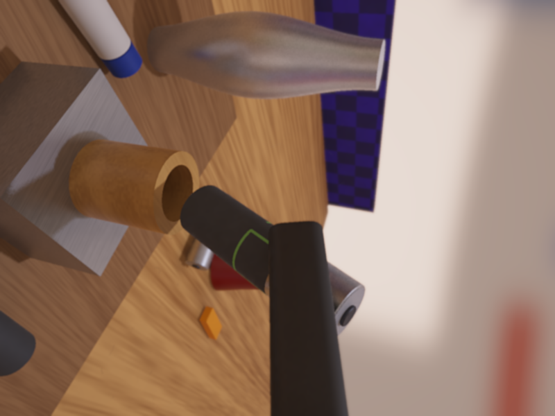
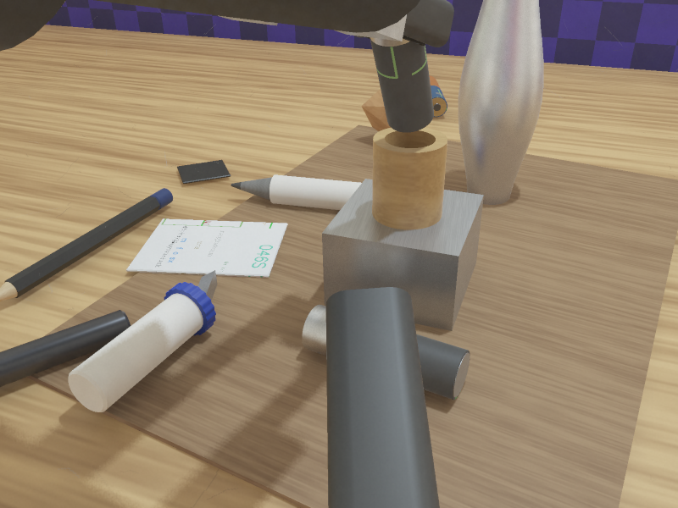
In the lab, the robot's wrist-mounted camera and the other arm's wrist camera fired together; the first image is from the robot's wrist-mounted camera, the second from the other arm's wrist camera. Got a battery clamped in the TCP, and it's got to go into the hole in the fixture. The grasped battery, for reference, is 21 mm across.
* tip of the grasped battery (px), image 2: [410, 116]
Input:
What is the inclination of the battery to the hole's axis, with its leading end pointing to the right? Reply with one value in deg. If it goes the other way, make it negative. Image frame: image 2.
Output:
+9
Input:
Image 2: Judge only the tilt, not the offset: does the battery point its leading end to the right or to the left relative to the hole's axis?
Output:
right
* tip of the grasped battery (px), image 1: [201, 208]
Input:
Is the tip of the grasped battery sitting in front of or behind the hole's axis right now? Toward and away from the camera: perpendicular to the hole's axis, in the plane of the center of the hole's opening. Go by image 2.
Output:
in front
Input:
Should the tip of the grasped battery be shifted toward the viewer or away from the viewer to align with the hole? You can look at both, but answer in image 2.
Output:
away
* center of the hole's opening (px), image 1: [178, 193]
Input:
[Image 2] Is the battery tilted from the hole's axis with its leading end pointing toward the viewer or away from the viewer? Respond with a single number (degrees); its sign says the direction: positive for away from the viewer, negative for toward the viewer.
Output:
+23
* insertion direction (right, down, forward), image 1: [-0.94, -0.17, 0.28]
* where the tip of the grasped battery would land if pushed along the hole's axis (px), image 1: [174, 203]
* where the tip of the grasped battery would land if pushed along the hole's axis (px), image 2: [409, 142]
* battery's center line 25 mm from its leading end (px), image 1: [245, 240]
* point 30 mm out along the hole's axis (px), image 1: [246, 206]
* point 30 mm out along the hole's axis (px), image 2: [412, 73]
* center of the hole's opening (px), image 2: [410, 138]
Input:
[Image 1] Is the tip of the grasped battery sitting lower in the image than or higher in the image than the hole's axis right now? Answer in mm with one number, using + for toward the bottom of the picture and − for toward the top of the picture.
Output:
+4.2
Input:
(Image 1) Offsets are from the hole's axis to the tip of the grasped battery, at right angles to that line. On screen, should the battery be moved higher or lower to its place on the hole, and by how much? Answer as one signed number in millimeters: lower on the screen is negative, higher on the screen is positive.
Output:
+4.2 mm
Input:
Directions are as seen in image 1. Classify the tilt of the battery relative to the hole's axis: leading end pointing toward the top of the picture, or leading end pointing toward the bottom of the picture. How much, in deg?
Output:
19 degrees up
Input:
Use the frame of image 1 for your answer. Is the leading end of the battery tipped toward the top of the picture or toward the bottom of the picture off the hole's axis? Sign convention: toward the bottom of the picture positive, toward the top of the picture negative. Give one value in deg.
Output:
-19
